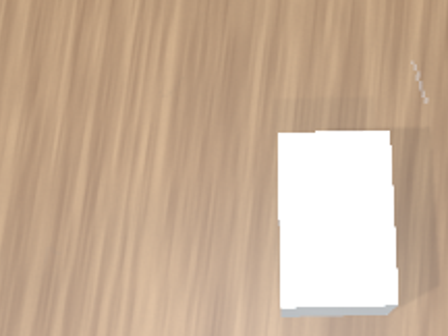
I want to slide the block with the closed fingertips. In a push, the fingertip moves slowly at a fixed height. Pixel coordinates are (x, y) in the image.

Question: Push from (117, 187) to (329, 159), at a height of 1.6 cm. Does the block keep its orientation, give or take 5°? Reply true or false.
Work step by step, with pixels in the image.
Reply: In the image, it goes mostly right.
The center of mass is at (334, 226). Projected to the push's height, it's at (335, 221).
The push's line passes above the center of mass.
Pushing right, above the center of mass, turns it clockwise.
Answer: false
